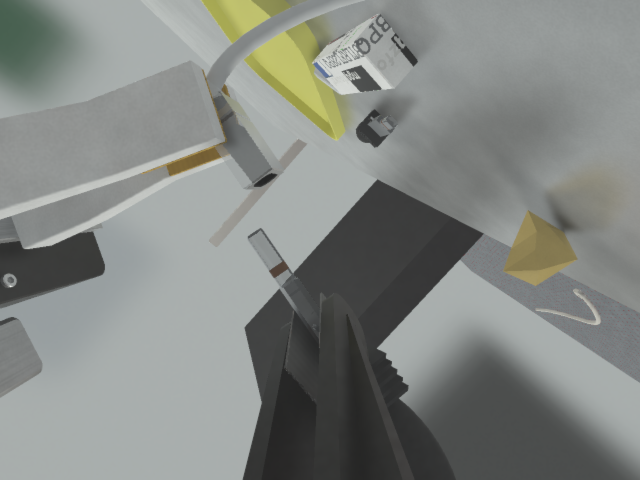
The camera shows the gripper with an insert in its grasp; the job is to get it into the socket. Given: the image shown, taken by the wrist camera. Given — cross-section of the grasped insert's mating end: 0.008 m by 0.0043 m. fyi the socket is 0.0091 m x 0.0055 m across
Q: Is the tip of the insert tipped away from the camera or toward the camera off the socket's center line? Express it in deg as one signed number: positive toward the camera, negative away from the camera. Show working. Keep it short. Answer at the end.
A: Tip at [254, 233]
50 mm back along its center line: [362, 391]
If it were straight, that would be at [362, 392]
The difference has a component of 0.9 px away from the camera
At about 1.43 px/mm, that's 0.9 / 1.43 = 0.6 mm
Its tail end leans asin(0.6 / 50) = 1° that way, so its tip points toward the camera
Final answer: 1
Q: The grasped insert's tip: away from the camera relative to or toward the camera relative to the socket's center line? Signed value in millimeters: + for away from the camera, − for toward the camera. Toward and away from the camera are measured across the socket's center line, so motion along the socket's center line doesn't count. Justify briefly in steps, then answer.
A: Tip at [254, 233], socket at [265, 180]
Gap along the axis ≈ 10.2 mm
Pushed straight in, it lands at [231, 201]
Its miss has a component of 1.3 px toward the camera
Scale that way ≈ 0.76 px/mm
Offset = 1.3 / 0.76 = 1.7 mm
Final answer: -1.7
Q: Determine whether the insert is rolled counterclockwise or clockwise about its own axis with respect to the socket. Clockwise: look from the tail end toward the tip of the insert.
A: Clockwise
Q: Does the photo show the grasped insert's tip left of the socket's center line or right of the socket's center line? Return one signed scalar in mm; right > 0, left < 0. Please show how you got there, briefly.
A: Tip at [254, 233], socket at [265, 180]
Gap along the axis ≈ 10.2 mm
Pushed straight in, it lands at [231, 201]
Its miss has a component of 39.7 px left
Scale that way ≈ 3.82 px/mm
Offset = 39.7 / 3.82 = 10.4 mm
Final answer: -10.4
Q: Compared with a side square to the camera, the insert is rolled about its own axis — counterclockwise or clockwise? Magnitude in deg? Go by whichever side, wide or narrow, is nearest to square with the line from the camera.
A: 5° clockwise
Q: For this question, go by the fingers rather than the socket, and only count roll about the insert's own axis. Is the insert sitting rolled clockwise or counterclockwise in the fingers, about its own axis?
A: Clockwise
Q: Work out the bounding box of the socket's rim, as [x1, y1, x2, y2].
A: [254, 173, 276, 186]
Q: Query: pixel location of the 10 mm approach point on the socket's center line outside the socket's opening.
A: [287, 211]
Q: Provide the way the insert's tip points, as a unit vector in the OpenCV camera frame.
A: [-0.57, -0.82, -0.01]
